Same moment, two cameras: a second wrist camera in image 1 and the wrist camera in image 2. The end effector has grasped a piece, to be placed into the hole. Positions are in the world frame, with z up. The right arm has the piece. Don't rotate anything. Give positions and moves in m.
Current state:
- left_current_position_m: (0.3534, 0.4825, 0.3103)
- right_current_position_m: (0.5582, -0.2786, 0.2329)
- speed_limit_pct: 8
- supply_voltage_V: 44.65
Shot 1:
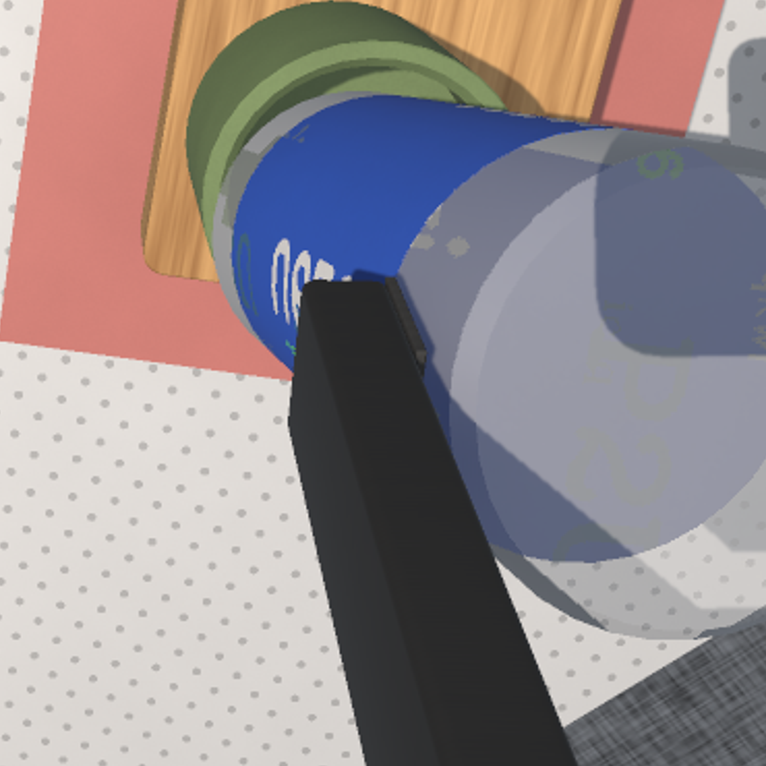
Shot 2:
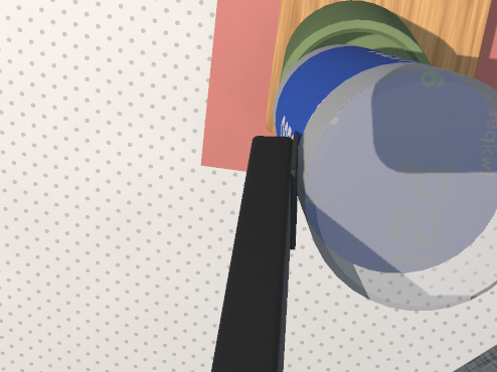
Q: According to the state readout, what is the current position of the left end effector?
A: (0.3534, 0.4825, 0.3103)
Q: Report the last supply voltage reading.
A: 44.65 V
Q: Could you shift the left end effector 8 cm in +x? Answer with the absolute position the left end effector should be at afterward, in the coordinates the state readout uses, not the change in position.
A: (0.4334, 0.4825, 0.3103)
